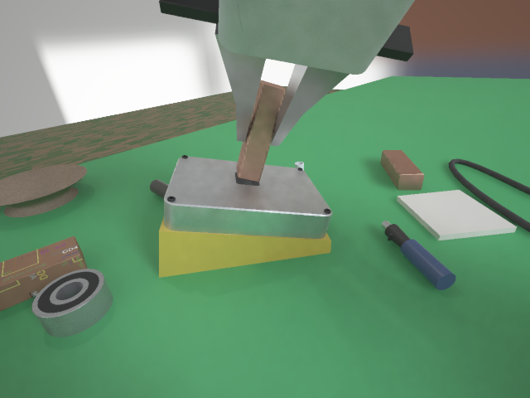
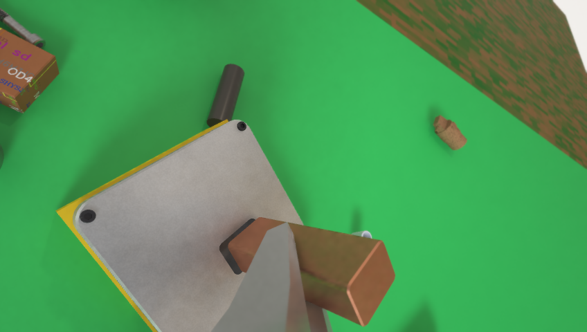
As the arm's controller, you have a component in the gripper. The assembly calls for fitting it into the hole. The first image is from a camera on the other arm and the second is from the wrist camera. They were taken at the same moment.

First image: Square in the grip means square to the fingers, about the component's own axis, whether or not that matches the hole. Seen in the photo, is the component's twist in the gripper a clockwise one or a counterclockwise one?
It's a counterclockwise twist.
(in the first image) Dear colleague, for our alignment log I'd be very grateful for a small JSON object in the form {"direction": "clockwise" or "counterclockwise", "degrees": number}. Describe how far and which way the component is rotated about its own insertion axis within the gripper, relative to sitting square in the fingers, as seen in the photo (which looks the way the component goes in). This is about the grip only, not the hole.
{"direction": "counterclockwise", "degrees": 2}
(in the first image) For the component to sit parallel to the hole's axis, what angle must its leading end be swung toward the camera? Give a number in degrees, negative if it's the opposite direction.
-1
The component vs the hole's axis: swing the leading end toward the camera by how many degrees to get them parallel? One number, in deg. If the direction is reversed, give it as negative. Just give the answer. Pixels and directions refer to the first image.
-1
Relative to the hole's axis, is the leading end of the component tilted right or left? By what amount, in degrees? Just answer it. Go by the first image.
6 degrees left
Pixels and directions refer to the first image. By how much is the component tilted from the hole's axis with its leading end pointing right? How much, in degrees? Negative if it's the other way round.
-6
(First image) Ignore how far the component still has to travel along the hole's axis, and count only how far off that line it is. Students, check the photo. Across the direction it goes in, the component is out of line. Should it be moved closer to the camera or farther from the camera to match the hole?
Closer
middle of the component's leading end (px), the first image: (247,174)
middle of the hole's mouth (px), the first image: (247,178)
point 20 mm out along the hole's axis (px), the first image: (250,156)
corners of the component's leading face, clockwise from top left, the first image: (236,167), (256,171), (259,182), (238,177)
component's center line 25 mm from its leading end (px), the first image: (254,147)
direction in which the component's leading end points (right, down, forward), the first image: [-0.27, 0.86, 0.43]
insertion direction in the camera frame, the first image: [-0.17, 0.88, 0.45]
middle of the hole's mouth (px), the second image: (245,245)
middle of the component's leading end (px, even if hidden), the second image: (251,243)
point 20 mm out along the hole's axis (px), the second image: (265,249)
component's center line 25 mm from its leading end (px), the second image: (281,252)
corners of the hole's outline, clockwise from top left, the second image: (217,247), (253,216), (270,244), (237,277)
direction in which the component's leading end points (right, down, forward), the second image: [-0.67, 0.01, 0.74]
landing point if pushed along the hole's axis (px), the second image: (249,243)
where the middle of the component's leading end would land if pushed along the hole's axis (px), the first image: (247,177)
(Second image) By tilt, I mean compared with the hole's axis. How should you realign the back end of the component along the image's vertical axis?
Tilt it up
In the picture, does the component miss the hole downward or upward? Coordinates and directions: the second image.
It misses upward in the picture.
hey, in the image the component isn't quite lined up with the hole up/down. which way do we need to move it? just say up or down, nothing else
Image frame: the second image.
down
